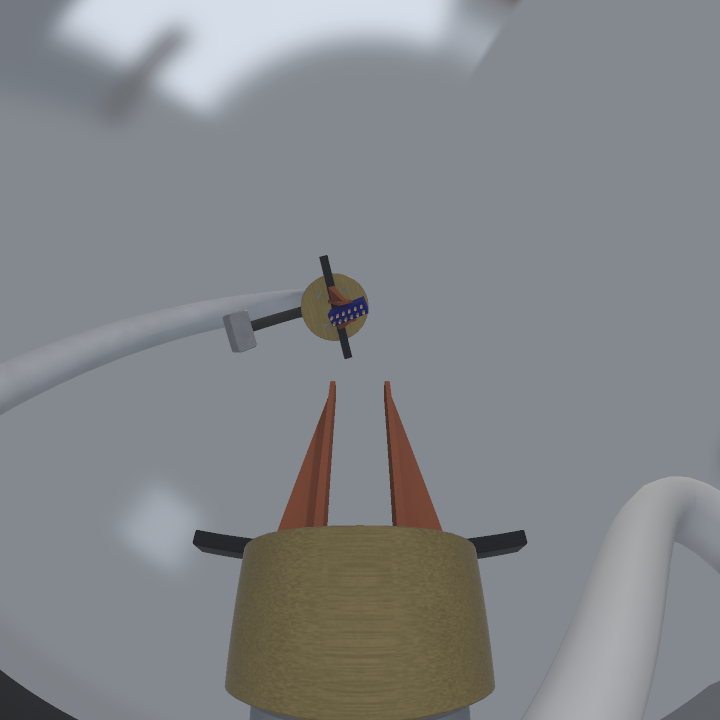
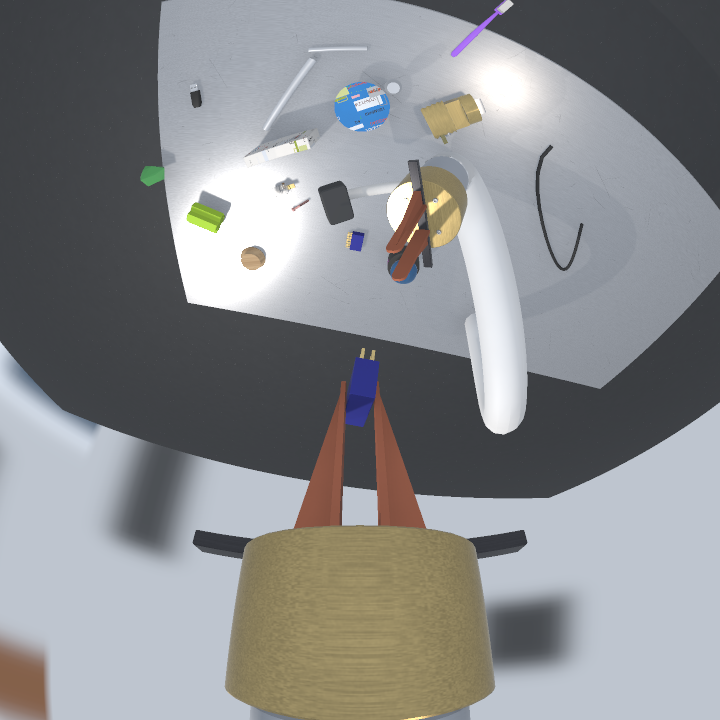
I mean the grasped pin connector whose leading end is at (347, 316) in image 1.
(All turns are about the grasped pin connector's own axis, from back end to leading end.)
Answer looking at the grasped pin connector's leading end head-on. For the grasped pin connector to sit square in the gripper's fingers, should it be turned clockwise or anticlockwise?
clockwise
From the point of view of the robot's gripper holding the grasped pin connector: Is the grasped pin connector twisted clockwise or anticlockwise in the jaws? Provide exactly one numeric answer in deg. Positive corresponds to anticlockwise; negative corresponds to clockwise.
-9.0
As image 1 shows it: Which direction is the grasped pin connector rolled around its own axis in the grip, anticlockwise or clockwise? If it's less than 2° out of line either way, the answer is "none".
anticlockwise
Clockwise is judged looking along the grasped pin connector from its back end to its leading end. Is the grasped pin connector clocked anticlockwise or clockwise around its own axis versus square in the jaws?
clockwise
